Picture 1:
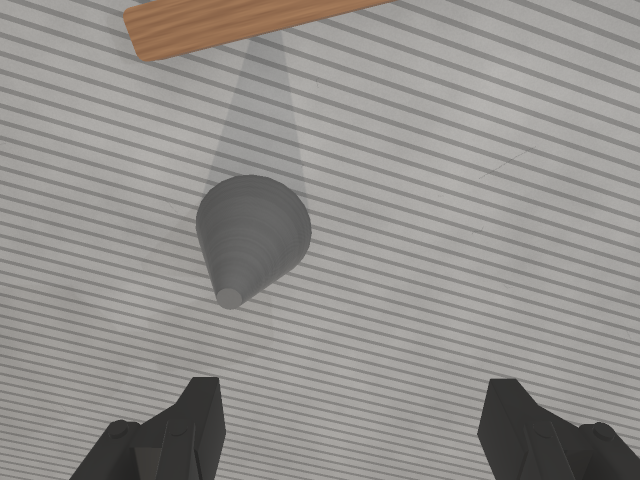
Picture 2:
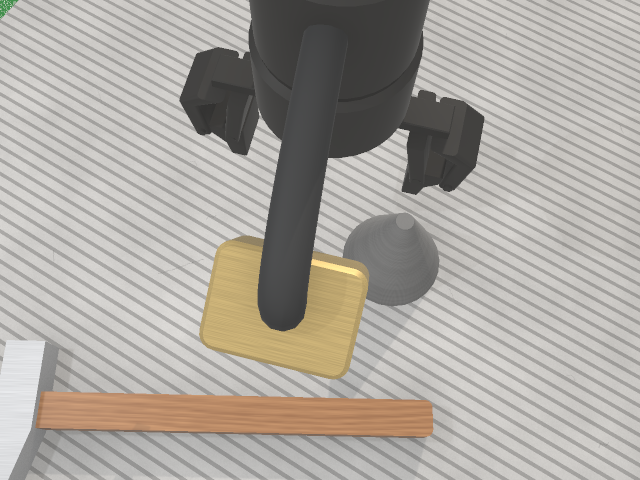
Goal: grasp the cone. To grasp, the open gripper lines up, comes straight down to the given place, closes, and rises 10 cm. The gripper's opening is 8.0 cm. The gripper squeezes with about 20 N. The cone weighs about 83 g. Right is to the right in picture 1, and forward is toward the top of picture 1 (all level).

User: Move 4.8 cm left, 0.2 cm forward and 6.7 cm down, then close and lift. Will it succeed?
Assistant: Yes

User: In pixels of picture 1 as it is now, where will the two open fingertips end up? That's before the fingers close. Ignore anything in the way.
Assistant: (148, 285) and (325, 286)

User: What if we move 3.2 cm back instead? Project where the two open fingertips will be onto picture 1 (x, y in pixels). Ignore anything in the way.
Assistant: (232, 476) and (467, 477)

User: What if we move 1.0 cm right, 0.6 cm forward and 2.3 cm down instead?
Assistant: (263, 344) and (491, 345)

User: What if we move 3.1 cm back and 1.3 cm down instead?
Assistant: (238, 441) and (456, 442)

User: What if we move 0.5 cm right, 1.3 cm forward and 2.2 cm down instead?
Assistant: (247, 328) and (482, 329)

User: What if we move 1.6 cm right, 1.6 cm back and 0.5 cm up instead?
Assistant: (275, 458) and (531, 460)

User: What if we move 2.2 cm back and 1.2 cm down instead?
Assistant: (236, 426) and (460, 427)

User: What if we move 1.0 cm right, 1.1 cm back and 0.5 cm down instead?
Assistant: (260, 420) and (503, 421)
